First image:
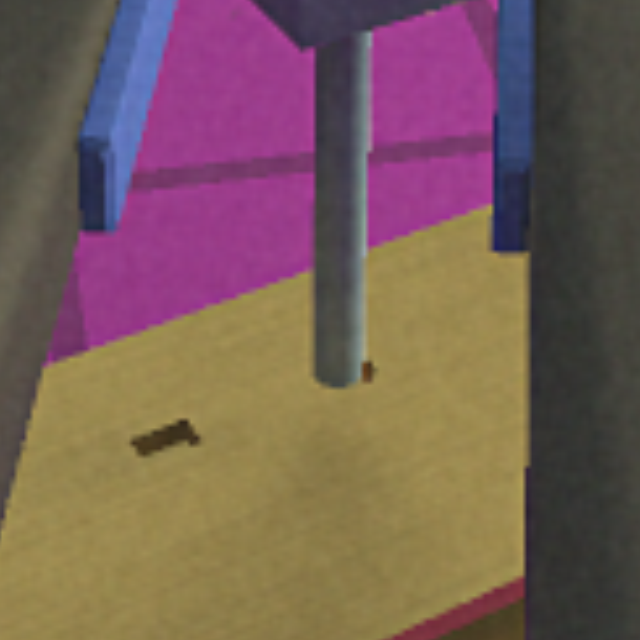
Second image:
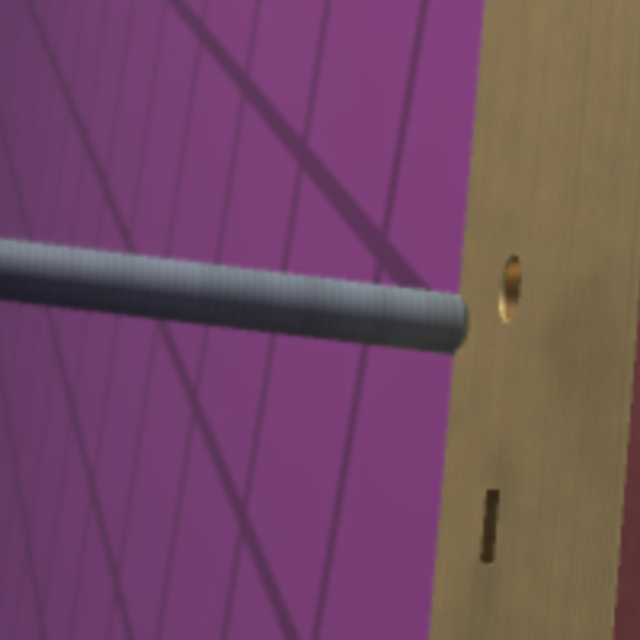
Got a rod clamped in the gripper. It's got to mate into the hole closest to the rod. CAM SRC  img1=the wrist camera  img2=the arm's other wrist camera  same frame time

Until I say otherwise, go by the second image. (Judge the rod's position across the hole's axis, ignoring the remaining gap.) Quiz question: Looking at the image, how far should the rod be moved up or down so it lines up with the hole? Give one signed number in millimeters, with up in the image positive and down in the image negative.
+2.9 mm
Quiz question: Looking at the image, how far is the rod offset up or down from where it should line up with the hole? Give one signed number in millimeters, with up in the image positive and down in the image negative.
-2.9 mm
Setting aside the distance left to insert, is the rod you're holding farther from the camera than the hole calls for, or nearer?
Nearer
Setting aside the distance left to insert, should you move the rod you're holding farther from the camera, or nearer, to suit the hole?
Farther
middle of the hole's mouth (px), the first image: (345, 371)
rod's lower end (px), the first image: (337, 375)
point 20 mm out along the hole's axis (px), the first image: (349, 173)
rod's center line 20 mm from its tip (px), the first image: (340, 170)
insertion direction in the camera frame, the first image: [-0.04, 0.89, 0.45]
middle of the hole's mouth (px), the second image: (510, 288)
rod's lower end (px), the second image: (462, 325)
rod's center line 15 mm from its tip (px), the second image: (240, 298)
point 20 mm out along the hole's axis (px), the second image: (222, 253)
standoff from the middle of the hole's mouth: 0.42 cm
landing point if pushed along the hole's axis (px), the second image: (524, 333)
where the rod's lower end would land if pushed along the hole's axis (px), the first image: (336, 416)
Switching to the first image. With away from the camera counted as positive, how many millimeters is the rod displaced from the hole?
-5.3 mm
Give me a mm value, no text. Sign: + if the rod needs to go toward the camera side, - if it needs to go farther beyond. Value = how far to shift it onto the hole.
-5.3
